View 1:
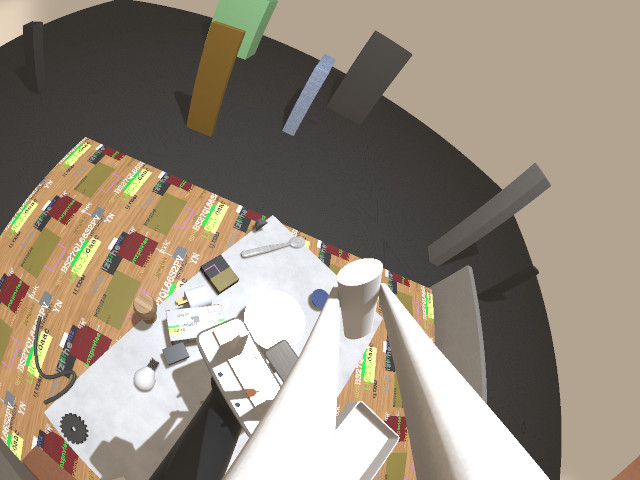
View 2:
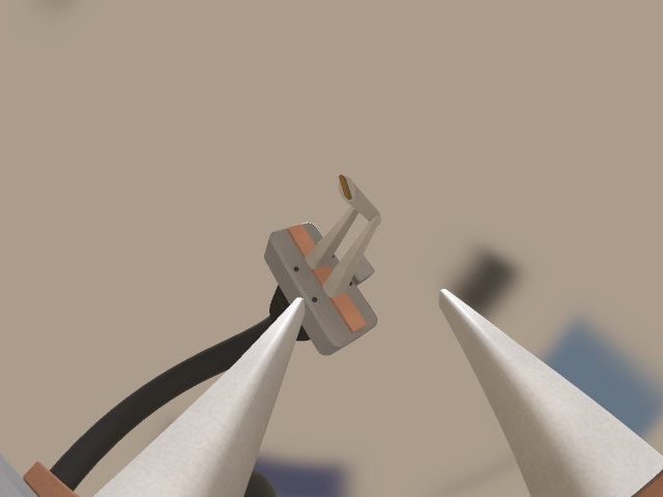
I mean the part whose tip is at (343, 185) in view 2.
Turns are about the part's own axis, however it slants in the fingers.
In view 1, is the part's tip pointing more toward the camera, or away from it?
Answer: Away

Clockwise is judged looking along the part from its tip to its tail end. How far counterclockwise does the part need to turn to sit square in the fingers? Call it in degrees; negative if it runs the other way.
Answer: +19
